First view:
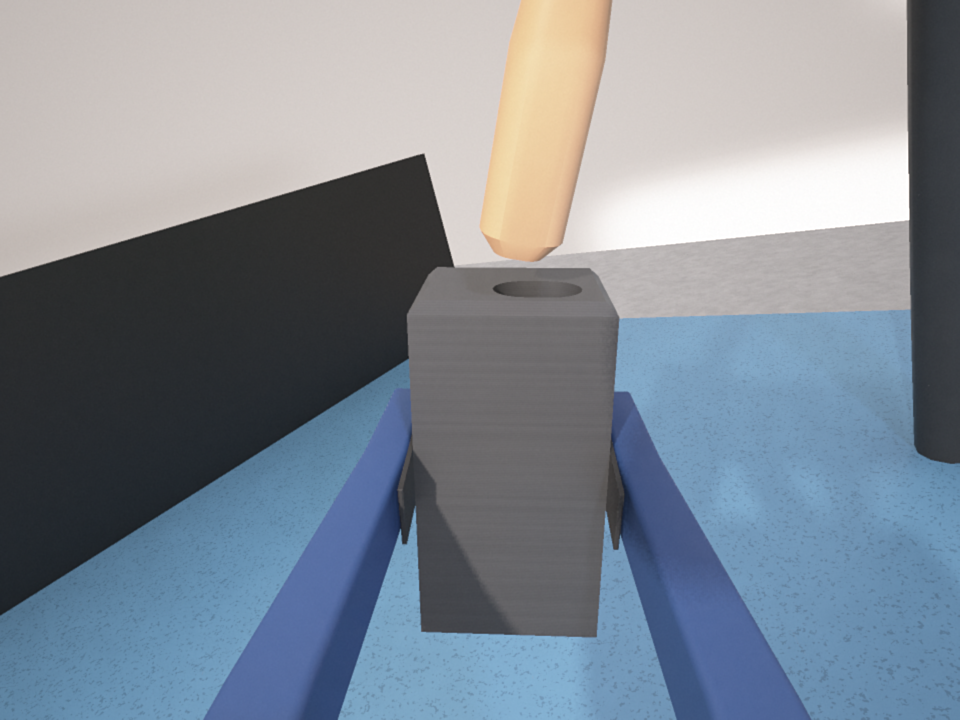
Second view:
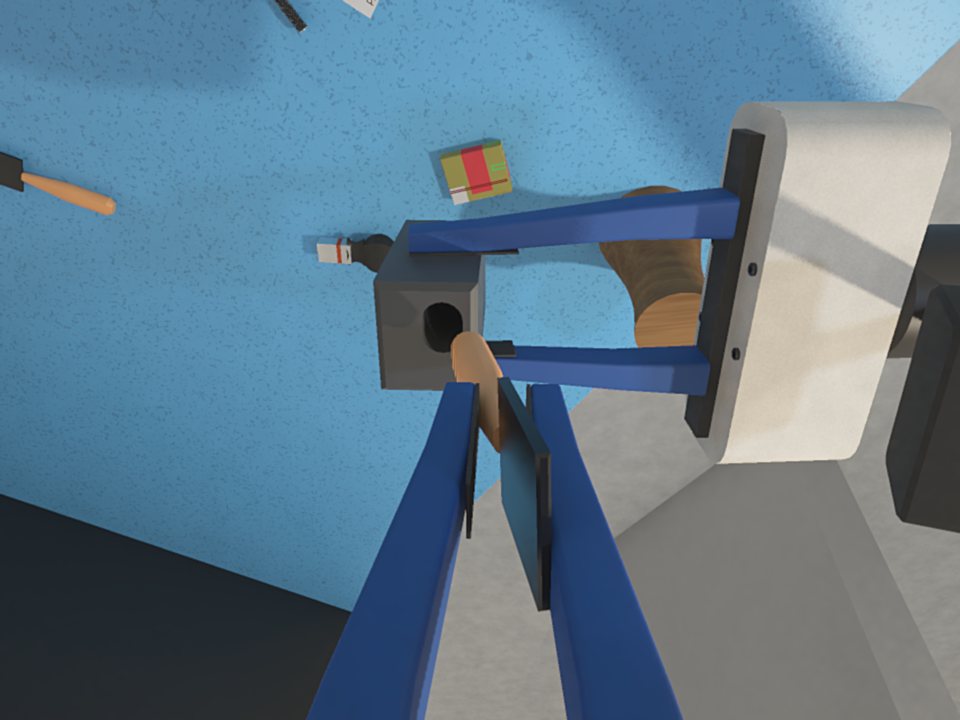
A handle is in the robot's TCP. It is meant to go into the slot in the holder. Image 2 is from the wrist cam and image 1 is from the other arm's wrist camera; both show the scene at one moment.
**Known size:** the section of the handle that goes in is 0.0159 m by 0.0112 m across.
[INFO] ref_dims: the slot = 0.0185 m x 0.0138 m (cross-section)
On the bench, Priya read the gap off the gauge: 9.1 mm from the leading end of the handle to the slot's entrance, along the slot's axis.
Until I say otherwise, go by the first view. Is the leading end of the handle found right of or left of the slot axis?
left

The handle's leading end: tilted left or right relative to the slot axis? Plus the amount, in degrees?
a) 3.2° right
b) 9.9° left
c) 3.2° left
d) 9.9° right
b

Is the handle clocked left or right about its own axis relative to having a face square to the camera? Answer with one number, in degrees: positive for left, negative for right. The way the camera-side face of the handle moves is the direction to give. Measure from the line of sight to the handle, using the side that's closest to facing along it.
-5.3

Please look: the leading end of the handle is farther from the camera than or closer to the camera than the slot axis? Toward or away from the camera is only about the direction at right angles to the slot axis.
closer

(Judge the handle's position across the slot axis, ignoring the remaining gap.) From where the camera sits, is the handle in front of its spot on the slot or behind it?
in front

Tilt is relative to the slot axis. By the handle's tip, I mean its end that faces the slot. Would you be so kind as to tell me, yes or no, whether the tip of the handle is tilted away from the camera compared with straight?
Yes

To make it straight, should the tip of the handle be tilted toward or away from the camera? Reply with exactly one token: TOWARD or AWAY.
TOWARD

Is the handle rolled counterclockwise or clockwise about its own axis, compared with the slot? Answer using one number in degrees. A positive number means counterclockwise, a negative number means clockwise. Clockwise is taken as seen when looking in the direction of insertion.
2.0

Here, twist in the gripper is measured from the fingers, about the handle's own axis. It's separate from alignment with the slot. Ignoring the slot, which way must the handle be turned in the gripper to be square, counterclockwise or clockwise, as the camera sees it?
It must be turned clockwise in the gripper.
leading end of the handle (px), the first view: (517, 253)
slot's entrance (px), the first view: (537, 288)
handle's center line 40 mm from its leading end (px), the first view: (563, 19)
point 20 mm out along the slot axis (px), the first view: (539, 189)
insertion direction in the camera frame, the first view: [0.00, 0.94, 0.35]
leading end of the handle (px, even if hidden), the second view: (467, 352)
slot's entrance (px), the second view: (442, 328)
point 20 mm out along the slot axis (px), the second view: (436, 354)
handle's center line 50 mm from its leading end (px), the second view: (490, 406)
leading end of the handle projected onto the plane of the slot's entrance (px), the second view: (469, 340)
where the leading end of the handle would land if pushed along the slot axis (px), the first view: (516, 300)
